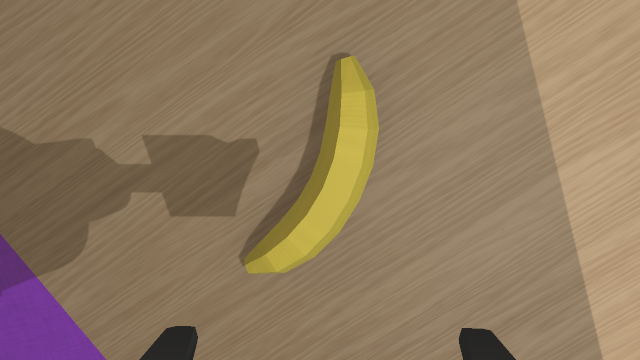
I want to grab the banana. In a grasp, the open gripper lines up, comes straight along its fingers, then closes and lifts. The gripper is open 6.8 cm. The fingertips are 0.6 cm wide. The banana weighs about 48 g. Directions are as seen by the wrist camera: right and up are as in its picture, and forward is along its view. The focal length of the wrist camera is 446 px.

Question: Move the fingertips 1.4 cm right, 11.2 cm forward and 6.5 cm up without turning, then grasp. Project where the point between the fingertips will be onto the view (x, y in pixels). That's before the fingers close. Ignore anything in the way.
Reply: [351, 130]

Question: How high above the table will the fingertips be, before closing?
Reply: 0.9 cm

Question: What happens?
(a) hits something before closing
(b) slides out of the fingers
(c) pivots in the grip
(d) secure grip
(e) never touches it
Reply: d

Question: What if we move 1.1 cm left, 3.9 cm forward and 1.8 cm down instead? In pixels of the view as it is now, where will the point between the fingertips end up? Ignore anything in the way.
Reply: [295, 346]

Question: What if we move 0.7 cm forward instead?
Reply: [327, 324]

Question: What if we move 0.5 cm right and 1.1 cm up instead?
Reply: [345, 291]

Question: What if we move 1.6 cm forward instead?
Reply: [326, 314]

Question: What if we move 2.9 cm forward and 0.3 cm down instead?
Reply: [326, 311]

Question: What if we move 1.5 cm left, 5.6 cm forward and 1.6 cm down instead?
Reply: [285, 325]

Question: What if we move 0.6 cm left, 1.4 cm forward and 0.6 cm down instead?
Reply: [307, 335]
